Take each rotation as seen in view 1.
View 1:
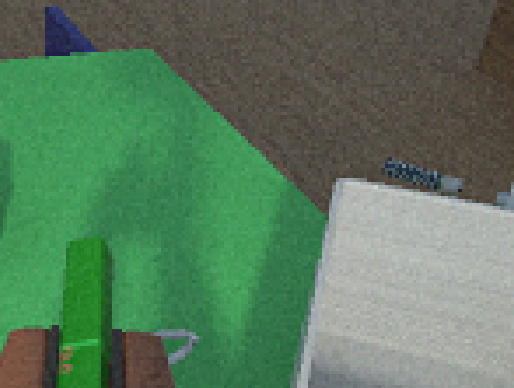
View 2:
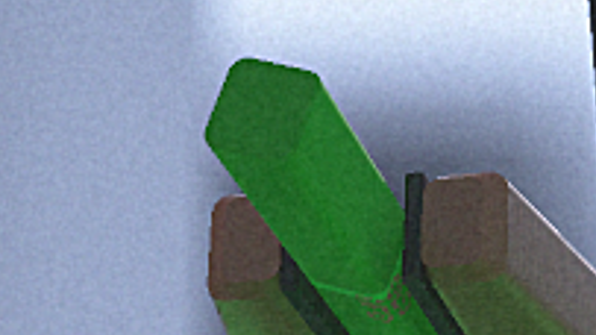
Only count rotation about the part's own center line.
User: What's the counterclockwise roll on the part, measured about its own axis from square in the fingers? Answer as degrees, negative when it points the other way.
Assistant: 19
